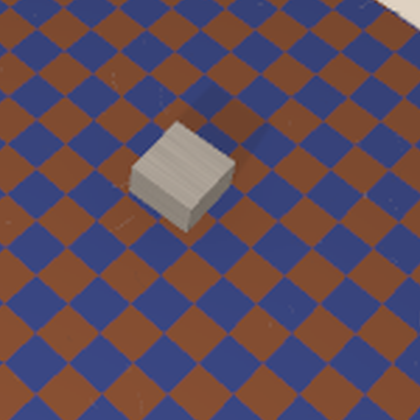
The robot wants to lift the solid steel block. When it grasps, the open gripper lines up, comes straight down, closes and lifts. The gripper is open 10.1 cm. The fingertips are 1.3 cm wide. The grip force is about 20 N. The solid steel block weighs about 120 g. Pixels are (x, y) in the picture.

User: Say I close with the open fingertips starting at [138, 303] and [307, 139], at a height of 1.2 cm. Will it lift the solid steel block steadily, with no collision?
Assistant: No
